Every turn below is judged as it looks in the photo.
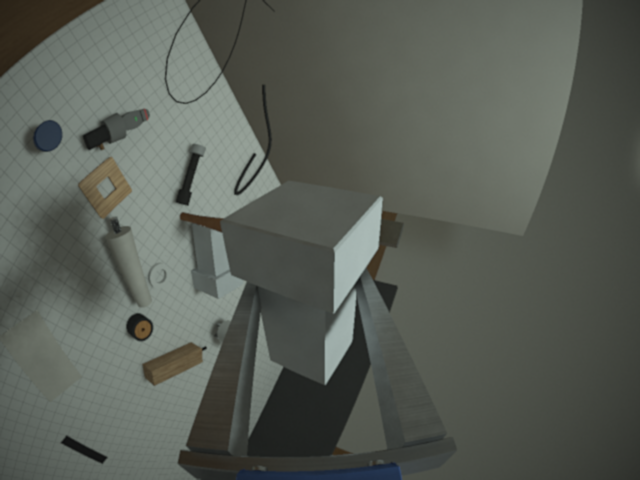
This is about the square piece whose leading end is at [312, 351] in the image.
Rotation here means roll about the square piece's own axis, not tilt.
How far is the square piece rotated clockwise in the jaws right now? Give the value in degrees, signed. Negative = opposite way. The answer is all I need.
31

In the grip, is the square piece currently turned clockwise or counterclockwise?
clockwise
